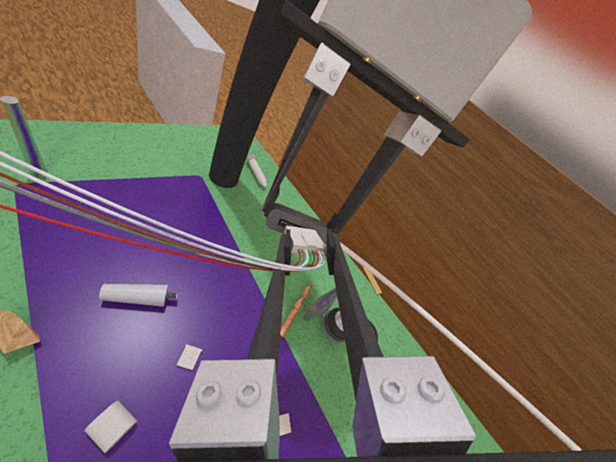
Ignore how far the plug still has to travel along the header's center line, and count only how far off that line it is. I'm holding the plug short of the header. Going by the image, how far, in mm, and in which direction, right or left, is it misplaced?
4 mm, right
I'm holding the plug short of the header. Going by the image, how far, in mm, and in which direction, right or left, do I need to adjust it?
4 mm, left
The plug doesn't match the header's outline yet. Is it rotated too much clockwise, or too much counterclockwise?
It's rotated too much counterclockwise.
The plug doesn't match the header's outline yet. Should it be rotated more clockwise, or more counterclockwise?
It should be rotated more clockwise.
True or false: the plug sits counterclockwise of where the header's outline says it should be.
True.
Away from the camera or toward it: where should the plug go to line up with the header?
Away from it
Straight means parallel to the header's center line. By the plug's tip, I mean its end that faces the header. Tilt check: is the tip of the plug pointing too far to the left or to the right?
left
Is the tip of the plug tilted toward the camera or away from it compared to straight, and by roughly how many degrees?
Toward the camera, 7°
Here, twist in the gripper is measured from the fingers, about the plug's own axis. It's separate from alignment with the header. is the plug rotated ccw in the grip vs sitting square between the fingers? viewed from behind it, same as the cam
no
